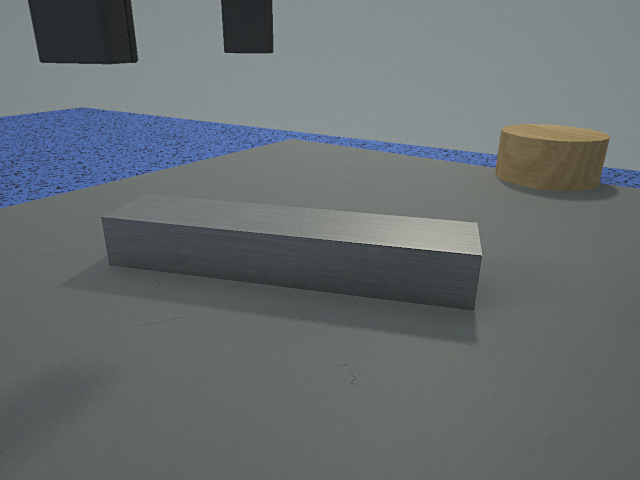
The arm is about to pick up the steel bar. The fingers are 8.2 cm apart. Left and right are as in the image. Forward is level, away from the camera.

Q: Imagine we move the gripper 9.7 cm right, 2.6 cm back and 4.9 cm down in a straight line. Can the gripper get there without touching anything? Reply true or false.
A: true
